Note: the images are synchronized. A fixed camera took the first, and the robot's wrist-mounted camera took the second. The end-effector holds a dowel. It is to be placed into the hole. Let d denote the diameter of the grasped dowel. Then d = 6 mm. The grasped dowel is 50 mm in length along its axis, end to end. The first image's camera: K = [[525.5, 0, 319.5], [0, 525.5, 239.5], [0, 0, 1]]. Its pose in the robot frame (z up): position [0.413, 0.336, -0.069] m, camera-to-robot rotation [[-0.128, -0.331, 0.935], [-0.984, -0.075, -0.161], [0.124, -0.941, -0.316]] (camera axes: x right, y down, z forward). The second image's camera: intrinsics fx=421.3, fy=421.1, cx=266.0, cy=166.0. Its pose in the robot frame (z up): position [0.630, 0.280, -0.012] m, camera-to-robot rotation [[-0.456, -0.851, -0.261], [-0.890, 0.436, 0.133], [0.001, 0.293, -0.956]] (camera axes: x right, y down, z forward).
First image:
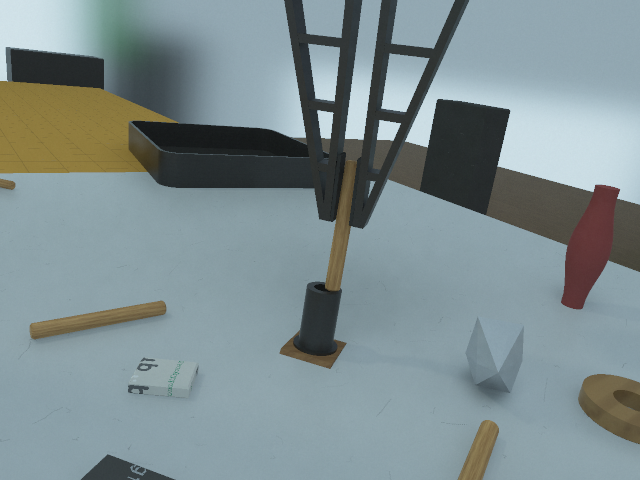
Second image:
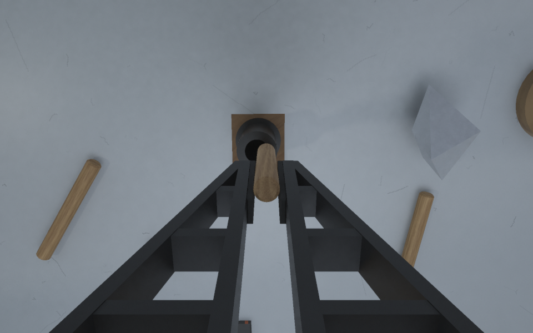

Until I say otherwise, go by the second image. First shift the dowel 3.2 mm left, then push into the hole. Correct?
Yes. It's already straight, so go ahead.
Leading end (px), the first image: [332, 289]
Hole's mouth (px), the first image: [324, 287]
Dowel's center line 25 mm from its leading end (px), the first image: [342, 227]
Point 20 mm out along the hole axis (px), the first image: [332, 238]
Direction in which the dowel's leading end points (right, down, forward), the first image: [-0.15, 0.96, 0.23]
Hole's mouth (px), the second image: [256, 151]
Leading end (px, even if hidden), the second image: [266, 151]
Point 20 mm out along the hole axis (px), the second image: [255, 163]
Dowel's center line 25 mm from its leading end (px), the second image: [266, 166]
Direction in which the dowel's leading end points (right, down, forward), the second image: [0.00, -0.21, 0.98]
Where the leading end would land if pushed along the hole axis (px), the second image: [266, 151]
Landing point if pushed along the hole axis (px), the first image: [332, 290]
